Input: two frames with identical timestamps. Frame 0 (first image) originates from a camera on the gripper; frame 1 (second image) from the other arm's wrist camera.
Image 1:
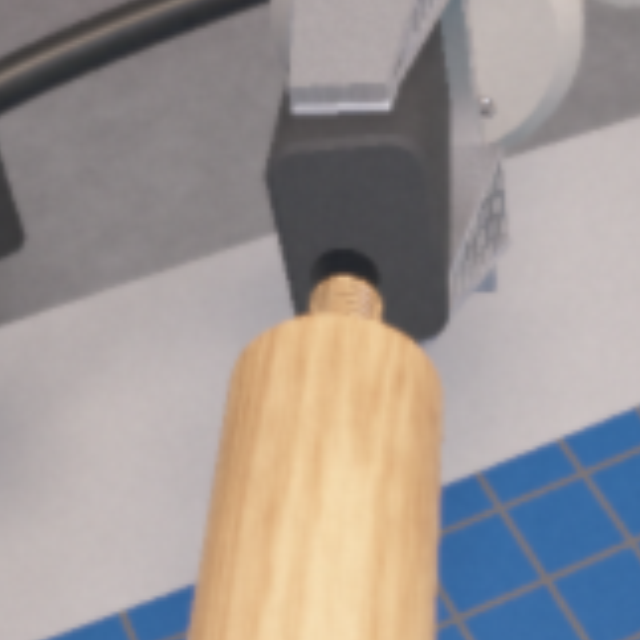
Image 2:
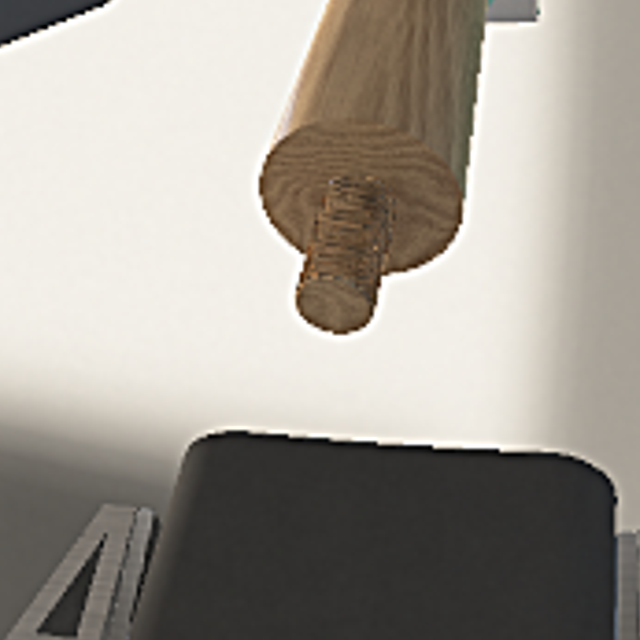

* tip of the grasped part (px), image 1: (345, 304)
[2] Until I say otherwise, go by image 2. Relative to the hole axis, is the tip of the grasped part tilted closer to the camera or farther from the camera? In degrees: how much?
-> 0°
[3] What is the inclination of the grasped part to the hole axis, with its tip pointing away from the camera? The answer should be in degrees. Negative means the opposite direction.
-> 0
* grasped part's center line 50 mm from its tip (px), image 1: (317, 579)
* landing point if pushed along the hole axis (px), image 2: (283, 513)
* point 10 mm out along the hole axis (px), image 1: (340, 314)
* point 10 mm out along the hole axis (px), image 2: (458, 421)
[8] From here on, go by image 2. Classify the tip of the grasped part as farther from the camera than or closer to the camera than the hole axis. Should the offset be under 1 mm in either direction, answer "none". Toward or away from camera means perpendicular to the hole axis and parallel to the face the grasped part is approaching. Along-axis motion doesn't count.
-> farther
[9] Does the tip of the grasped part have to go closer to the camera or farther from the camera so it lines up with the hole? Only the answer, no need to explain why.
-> closer
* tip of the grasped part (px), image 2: (333, 308)
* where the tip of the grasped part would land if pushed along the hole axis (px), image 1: (358, 187)
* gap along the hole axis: 30.0 mm
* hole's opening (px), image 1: (344, 276)
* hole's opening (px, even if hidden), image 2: (448, 499)
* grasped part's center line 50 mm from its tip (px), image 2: (392, 71)
